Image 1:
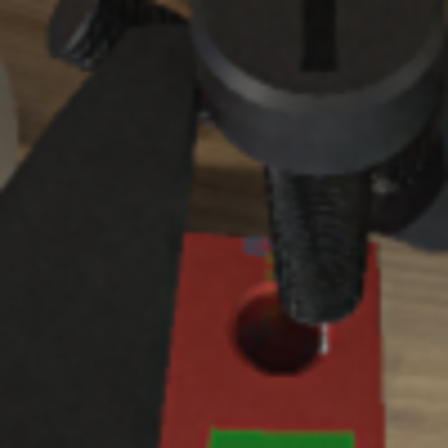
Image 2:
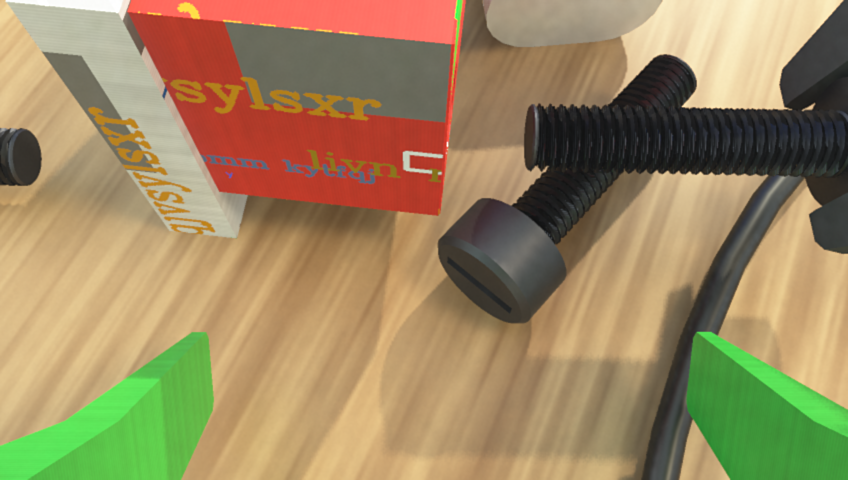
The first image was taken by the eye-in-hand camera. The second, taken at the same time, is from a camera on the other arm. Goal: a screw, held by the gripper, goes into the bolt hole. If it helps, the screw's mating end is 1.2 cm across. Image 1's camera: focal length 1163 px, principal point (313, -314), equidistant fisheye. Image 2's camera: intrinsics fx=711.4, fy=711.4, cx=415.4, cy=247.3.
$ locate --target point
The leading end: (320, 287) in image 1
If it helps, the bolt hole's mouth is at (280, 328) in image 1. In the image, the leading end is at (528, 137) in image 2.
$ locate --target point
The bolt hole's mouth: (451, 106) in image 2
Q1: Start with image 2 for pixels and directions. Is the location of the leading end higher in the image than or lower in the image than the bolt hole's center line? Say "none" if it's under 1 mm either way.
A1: lower
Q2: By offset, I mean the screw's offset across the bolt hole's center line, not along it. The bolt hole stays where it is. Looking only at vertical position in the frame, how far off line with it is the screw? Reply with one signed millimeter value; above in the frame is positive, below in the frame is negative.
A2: -4.0 mm
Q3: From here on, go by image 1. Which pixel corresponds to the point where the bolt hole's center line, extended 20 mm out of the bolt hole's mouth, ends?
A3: (291, 274)
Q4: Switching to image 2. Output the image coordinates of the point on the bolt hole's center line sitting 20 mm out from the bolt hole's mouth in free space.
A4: (565, 117)
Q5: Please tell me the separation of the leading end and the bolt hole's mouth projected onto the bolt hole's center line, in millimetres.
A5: 13.9 mm
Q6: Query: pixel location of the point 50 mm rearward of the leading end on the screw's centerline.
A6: (815, 143)
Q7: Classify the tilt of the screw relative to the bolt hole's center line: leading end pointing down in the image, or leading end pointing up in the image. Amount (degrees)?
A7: down, 5°
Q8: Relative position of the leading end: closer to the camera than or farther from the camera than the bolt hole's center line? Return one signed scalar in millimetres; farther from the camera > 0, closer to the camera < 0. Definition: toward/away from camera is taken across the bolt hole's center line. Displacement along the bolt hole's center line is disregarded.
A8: -1.6
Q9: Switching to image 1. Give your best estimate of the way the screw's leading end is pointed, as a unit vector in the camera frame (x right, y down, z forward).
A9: [0.01, 0.79, 0.61]
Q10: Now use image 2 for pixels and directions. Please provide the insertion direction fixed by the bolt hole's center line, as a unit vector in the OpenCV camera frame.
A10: [-0.99, -0.11, 0.04]
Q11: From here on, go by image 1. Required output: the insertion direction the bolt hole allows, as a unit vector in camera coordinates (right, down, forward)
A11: [-0.09, 0.79, 0.61]
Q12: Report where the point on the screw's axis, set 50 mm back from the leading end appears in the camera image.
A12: (319, 92)
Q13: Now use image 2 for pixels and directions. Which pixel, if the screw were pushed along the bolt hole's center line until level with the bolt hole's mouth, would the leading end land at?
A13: (449, 129)
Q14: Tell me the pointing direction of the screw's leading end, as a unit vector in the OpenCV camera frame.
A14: [-1.00, -0.02, 0.01]
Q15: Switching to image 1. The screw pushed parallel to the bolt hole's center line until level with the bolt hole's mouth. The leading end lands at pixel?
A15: (311, 323)
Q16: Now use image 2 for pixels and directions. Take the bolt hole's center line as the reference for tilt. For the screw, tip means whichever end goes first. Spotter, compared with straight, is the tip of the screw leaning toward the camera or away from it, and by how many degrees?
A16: Toward the camera, 3°
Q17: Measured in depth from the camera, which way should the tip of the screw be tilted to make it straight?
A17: Away from the camera
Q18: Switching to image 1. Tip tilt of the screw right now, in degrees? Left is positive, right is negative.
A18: -5°
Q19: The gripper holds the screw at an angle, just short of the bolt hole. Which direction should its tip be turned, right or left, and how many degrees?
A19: Left, 5 degrees
